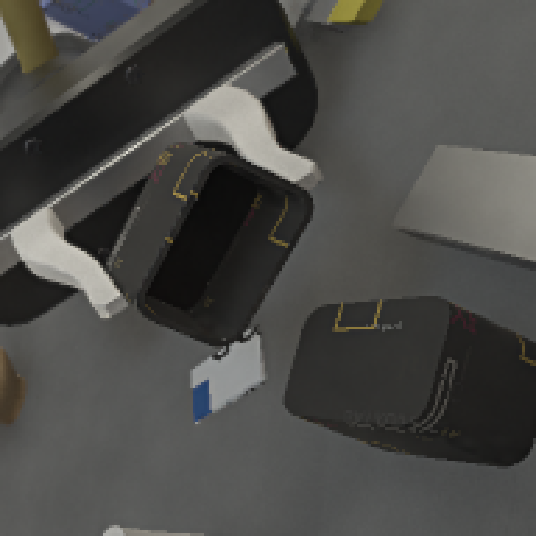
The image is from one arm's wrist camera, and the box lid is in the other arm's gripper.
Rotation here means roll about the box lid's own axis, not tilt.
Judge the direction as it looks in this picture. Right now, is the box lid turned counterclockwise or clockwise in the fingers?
counterclockwise
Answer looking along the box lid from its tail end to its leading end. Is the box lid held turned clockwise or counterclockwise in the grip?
clockwise
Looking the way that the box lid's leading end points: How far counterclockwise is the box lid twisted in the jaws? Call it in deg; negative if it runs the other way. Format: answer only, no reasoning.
-31
